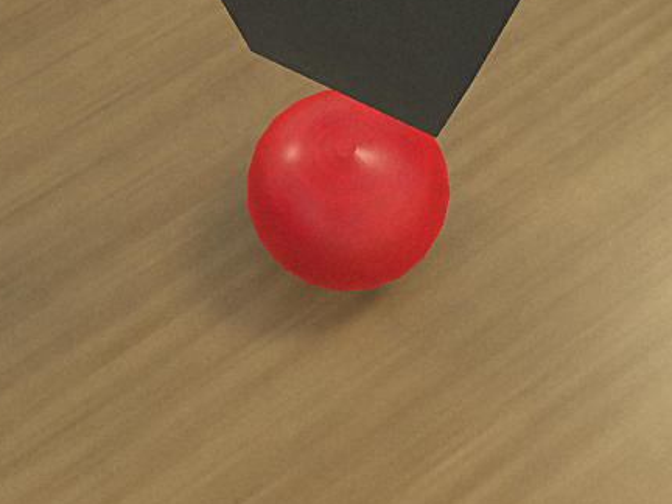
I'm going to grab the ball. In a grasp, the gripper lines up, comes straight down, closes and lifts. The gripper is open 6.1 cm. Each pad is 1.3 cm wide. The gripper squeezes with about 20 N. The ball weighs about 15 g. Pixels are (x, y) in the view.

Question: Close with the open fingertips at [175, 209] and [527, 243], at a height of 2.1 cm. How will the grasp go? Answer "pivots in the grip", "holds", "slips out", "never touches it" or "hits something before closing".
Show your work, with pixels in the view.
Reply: Way in: clear.
The fingers overlap it by 1.5 cm from their tips.
Width at the pads: 3.4 cm
Once gripped, the pads press on it about 15° from head-on.
Weight: about 15 g
Center of mass: [347, 189], 0.8 cm horizontally from the middle of where it's gripped
The pads can hold that.
Answer: holds
